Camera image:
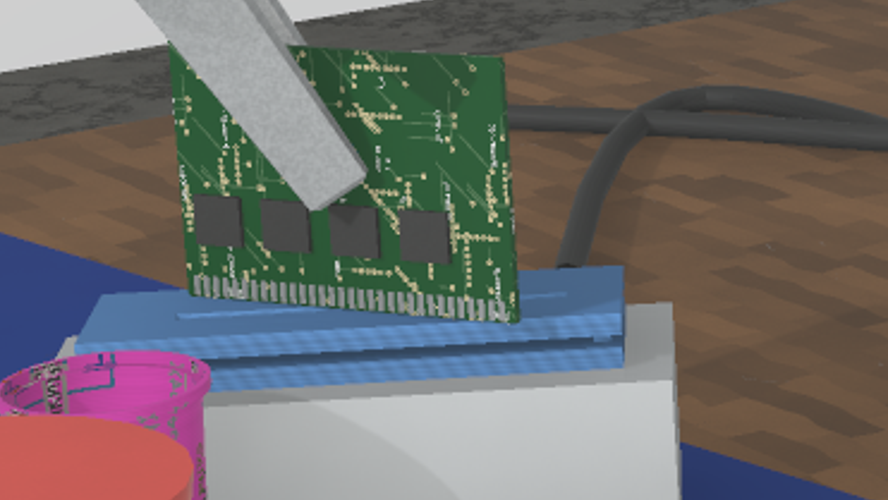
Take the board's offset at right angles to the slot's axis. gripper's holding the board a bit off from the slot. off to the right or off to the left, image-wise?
to the left

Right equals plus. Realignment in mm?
3.6 mm

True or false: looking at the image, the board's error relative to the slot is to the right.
False
